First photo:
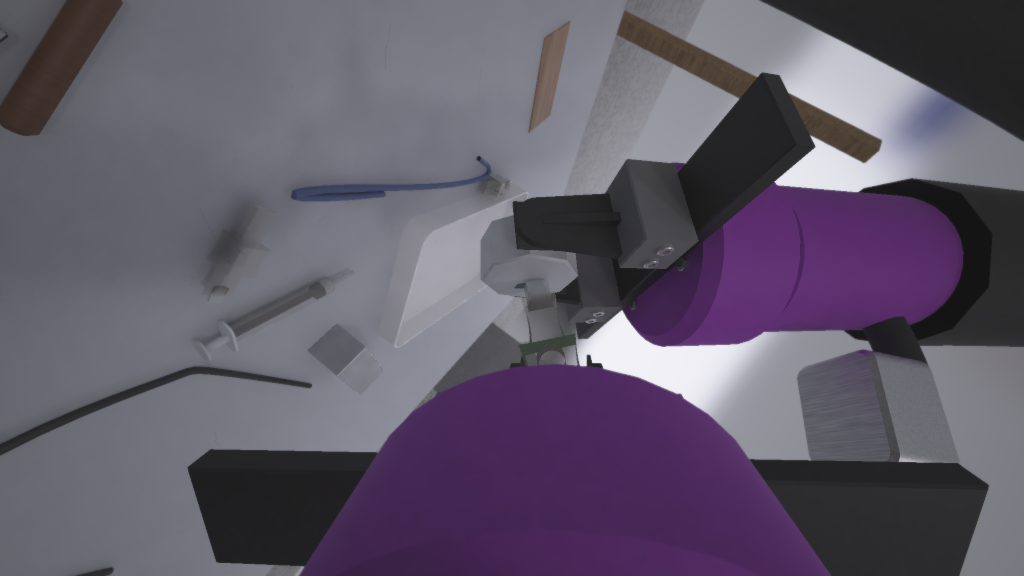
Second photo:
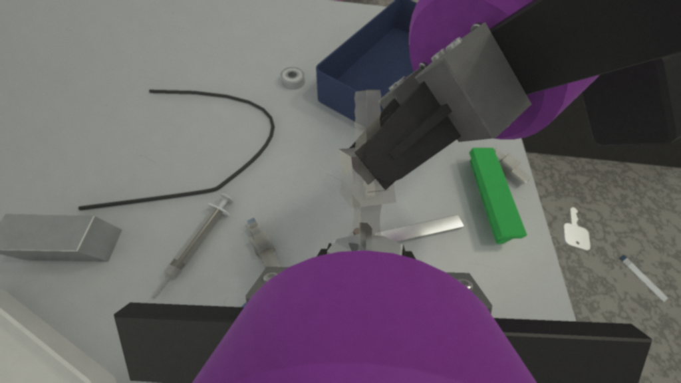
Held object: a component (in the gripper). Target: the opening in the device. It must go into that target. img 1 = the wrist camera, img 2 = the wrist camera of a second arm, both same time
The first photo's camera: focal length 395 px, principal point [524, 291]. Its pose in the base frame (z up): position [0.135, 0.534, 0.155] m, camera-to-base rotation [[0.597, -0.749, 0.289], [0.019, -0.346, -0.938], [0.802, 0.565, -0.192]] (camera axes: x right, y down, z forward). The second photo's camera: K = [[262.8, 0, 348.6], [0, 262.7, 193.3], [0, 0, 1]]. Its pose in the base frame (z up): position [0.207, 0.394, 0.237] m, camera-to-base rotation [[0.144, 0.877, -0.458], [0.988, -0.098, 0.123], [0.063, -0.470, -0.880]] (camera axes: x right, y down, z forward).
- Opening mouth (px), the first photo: [527, 285]
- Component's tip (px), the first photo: [535, 281]
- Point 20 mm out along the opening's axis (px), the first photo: [530, 341]
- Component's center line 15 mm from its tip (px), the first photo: [544, 323]
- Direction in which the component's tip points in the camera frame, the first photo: [-0.18, -0.91, 0.37]
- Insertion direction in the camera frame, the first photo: [-0.04, -0.91, 0.40]
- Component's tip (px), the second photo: [366, 246]
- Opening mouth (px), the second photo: [354, 246]
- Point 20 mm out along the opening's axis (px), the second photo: [354, 200]
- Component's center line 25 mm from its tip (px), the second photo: [366, 189]
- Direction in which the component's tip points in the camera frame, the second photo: [0.02, 0.95, 0.32]
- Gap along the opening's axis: 0.7 mm
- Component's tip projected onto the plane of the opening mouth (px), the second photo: [366, 248]
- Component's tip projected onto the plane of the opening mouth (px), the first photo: [535, 279]
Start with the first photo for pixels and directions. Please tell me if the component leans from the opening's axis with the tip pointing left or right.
Left
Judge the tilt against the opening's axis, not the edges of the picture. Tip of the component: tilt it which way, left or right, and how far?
7.6° to the right
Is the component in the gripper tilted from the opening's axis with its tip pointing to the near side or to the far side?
Near side
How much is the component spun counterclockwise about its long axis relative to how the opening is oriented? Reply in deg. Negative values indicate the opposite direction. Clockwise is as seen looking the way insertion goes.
+7.2
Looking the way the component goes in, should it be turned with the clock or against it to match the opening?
With it
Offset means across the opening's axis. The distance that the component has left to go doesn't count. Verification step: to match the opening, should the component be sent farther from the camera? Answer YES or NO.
YES
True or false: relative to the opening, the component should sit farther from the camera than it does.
True
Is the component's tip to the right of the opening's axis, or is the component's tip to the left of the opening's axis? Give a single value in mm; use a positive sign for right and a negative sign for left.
+2.7
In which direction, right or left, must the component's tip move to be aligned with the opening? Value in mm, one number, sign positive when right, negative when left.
-2.7
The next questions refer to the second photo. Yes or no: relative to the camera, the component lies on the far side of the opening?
No
